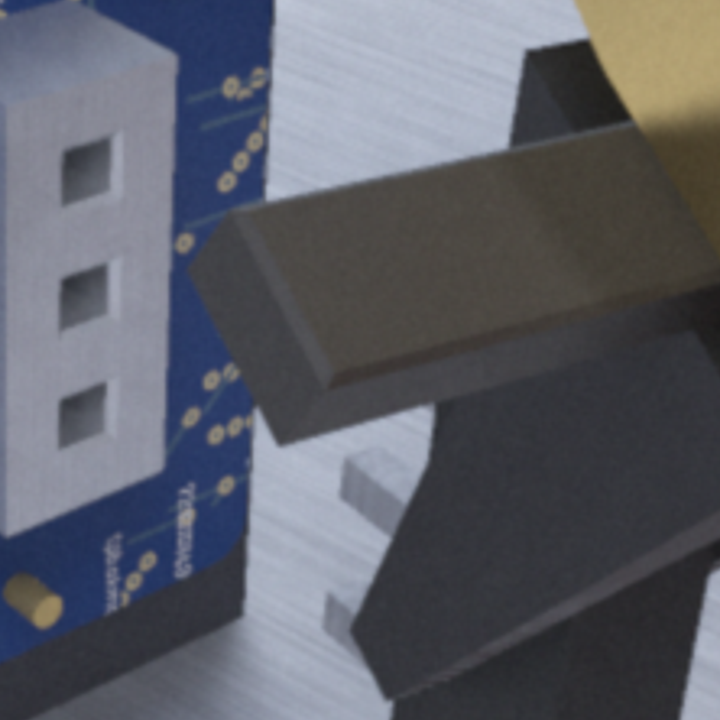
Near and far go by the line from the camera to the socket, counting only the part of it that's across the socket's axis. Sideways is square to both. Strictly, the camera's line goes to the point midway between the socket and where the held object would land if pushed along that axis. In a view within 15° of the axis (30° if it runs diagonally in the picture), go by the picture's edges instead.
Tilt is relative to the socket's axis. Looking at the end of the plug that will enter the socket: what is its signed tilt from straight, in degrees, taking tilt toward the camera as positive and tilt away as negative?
-4°
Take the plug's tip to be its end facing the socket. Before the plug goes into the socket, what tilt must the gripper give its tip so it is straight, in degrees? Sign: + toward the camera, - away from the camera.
+4°
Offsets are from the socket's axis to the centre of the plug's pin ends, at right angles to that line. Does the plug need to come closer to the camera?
No.
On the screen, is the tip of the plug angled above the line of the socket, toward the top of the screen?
Yes
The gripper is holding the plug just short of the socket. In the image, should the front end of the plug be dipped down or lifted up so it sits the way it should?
down
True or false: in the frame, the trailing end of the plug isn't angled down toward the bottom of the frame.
False
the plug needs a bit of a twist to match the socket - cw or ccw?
ccw
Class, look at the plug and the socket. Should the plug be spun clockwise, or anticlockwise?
anticlockwise
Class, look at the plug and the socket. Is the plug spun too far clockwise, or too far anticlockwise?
clockwise
